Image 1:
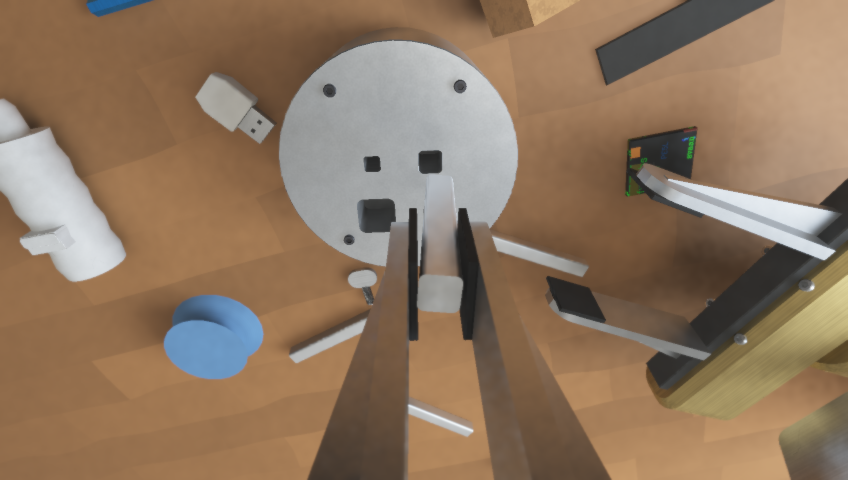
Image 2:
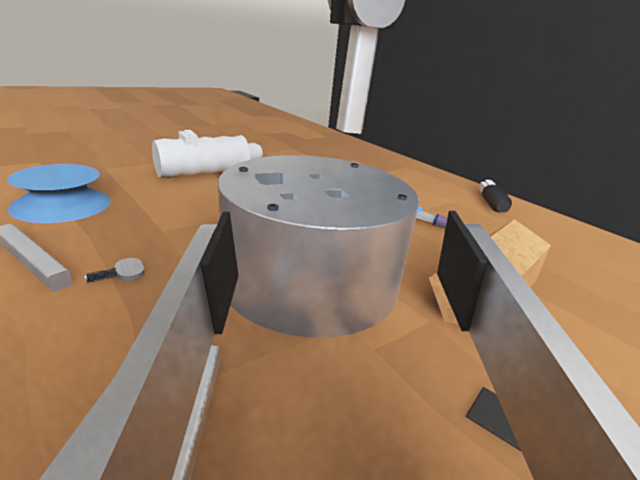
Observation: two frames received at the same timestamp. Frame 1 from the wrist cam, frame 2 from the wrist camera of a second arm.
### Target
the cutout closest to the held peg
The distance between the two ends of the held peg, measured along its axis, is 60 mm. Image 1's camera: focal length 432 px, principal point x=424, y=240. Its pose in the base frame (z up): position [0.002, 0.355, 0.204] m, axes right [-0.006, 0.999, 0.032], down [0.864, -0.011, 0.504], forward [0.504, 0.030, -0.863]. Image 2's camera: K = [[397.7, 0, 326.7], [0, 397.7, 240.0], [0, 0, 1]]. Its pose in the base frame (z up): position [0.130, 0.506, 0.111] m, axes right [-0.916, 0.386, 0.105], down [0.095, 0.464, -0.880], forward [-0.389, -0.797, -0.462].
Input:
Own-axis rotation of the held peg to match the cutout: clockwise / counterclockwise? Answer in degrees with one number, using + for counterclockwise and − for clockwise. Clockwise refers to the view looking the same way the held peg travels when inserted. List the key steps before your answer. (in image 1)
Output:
Across its leading end, its midline runs from x=425, y=186 to x=452, y=188
Matched to the cutout, that would run from x=425, y=188 to x=452, y=187
So it's rolled about 5° clockwise
Answer: 5

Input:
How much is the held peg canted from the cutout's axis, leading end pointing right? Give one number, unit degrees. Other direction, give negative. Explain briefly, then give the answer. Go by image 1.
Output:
Leading end at x=438, y=187
50 mm back along its center line: x=439, y=267
If it were straight, that would be at x=453, y=280
The difference has a component of 11.7 px left
At about 4.66 px/mm, that's 11.7 / 4.66 = 2.5 mm
Its rear end leans asin(2.5 / 50) = 3° that way, so its leading end points right
Answer: 3

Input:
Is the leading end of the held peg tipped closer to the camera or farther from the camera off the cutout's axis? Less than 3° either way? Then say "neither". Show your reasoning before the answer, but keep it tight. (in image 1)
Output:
Leading end at x=438, y=187
50 mm back along its center line: x=439, y=267
If it were straight, that would be at x=453, y=280
The difference has a component of 13.7 px closer to the camera
At about 3.82 px/mm, that's 13.7 / 3.82 = 3.6 mm
Its rear end leans asin(3.6 / 50) = 4° that way, so its leading end points farther from the camera
Answer: Farther

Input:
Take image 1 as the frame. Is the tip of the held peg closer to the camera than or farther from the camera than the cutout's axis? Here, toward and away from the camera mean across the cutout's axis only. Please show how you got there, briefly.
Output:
Image 1: leading end at x=438, y=187, cutout at x=430, y=162
Image 2: leading end at x=348, y=130, cutout at x=336, y=193
Let g be the gap along the axis, d the offset away from image 1's camera, and s the offset to the right in image 1
s ≈ 1.7 mm
In image 1 it looks 8.3 mm out along the axis: 0.35 g + 0.94 d - 0.01 s = 8.3
In image 2 it looks 25.0 mm out along the axis: 0.94 g - 0.2 d - 0.29 s = 25.0
Solving: g = 26.9 mm, d = -1.2 mm
Answer: Closer
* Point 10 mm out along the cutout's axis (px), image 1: x=431, y=172
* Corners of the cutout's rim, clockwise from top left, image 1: x=418, y=151, x=442, y=150, x=442, y=172, x=419, y=173
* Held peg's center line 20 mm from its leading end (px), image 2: x=357, y=76
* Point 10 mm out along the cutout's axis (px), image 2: x=339, y=170
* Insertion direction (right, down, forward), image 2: [-0.11, 0.88, 0.46]
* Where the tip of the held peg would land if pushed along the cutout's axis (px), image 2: x=340, y=194
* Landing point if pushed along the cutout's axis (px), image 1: x=434, y=158

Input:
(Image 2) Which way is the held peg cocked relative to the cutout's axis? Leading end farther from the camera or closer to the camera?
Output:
Closer

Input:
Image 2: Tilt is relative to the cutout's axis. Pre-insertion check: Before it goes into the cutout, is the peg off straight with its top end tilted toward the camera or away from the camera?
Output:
Its top end is tilted 5° away from the camera.
